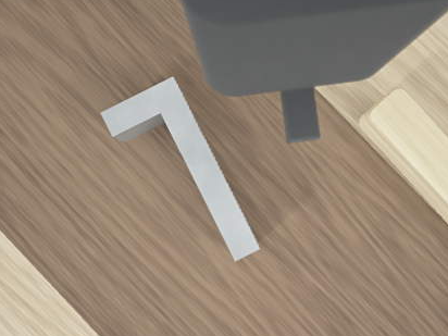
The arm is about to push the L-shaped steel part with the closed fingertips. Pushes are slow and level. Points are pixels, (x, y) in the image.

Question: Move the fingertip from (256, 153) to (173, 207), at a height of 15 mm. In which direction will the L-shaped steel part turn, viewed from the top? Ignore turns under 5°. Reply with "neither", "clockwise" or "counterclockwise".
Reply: clockwise
